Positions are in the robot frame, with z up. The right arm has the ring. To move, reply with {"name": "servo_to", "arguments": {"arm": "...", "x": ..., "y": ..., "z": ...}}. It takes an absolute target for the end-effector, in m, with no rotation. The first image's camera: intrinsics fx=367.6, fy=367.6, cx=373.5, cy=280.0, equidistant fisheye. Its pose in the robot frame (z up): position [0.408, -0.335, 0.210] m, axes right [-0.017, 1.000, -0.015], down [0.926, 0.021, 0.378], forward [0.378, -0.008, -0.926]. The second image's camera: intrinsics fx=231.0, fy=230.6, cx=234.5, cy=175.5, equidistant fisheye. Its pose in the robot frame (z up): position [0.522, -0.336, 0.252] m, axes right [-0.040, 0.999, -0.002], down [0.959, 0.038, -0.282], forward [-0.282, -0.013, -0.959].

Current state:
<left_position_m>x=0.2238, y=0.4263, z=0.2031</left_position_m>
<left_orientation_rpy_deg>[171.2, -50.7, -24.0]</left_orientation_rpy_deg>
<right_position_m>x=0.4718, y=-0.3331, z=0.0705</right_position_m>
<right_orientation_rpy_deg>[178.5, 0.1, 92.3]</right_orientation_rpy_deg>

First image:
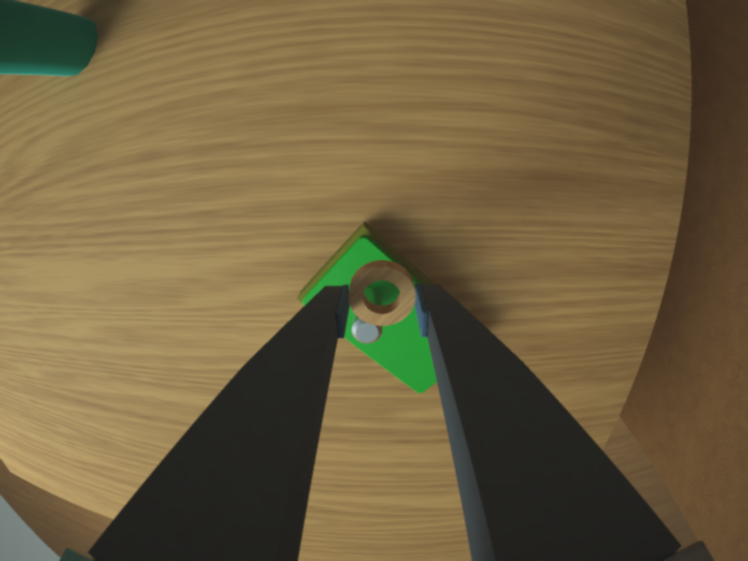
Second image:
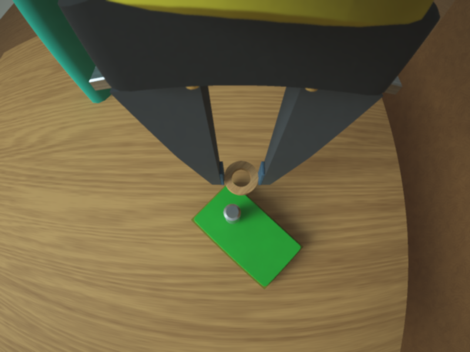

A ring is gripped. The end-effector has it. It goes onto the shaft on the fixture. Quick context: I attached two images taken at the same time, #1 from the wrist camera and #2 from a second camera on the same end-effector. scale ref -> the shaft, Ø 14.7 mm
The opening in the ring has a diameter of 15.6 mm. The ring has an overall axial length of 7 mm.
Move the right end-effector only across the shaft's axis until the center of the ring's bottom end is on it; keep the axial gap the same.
{"name": "servo_to", "arguments": {"arm": "right", "x": 0.4983, "y": -0.3395, "z": 0.0705}}

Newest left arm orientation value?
[171.2, -50.7, -24.0]

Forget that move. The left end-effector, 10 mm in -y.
{"name": "servo_to", "arguments": {"arm": "left", "x": 0.2238, "y": 0.4163, "z": 0.2031}}
